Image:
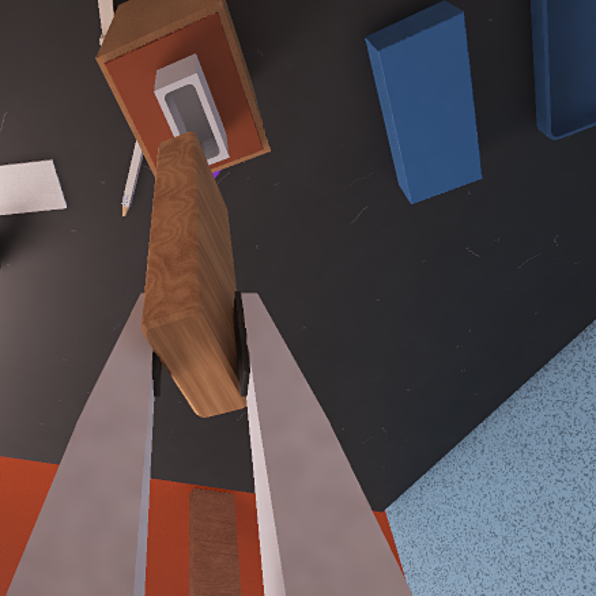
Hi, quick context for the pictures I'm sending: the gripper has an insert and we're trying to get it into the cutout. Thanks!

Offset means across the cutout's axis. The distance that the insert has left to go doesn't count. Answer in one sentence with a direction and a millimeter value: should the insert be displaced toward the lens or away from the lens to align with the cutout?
It should be displaced 6 mm away from the lens.
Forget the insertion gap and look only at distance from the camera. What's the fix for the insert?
Move it away from the camera.
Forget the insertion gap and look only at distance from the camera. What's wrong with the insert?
Too close to the camera.
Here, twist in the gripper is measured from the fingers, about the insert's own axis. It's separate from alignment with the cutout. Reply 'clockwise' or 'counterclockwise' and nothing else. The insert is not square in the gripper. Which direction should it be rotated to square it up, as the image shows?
clockwise
